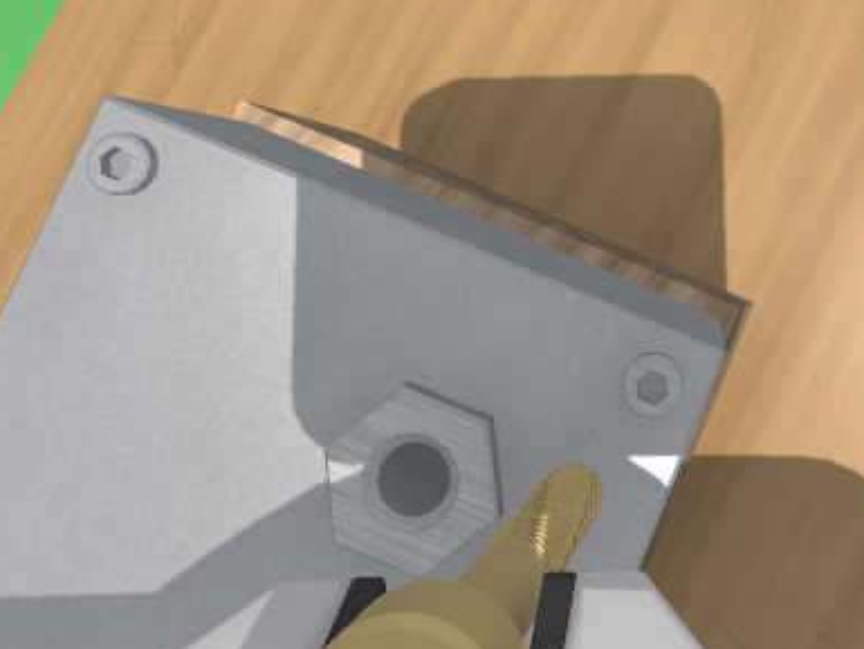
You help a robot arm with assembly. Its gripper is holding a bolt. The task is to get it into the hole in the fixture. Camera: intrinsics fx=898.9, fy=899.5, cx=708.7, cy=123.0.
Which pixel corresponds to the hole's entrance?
[409, 483]

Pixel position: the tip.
[573, 493]

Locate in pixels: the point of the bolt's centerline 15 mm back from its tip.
[530, 552]

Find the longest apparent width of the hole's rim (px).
77 px

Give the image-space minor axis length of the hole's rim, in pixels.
73 px

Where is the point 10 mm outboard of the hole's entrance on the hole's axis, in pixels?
[372, 519]

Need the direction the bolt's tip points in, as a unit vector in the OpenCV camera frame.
[0.07, 0.10, 0.99]

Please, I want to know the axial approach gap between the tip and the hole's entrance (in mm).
0.4 mm

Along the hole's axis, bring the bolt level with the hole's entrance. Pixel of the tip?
[574, 492]

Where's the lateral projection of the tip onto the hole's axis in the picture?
[408, 484]

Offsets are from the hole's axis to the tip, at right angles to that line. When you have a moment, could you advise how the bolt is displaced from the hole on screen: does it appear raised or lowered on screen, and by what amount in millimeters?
Lowered, 0.9 mm

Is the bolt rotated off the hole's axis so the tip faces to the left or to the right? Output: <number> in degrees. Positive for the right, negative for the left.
5

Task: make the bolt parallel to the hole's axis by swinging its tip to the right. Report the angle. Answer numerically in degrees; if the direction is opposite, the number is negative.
-5
